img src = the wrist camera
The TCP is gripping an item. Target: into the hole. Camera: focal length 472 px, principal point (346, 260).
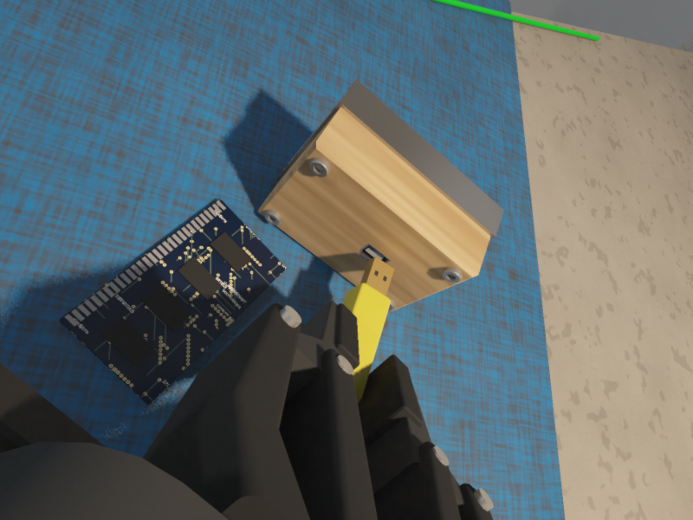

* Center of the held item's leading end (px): (378, 266)
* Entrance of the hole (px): (372, 256)
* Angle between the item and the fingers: 43°
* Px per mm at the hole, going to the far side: 1.7
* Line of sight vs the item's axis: 56°
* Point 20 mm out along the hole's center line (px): (349, 302)
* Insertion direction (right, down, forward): [0.39, -0.74, 0.55]
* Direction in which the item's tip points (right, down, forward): [0.30, -0.78, 0.55]
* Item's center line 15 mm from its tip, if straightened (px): (362, 300)
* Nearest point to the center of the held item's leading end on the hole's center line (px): (370, 261)
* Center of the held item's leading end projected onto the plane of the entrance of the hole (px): (381, 260)

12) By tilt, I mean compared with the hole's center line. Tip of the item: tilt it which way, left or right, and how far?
6° to the right

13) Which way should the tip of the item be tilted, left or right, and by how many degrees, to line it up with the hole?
Right, 6 degrees

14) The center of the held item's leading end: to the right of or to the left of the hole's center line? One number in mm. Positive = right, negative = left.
3.3

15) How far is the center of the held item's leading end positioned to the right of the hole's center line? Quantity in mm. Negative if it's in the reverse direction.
3.3
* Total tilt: 6°
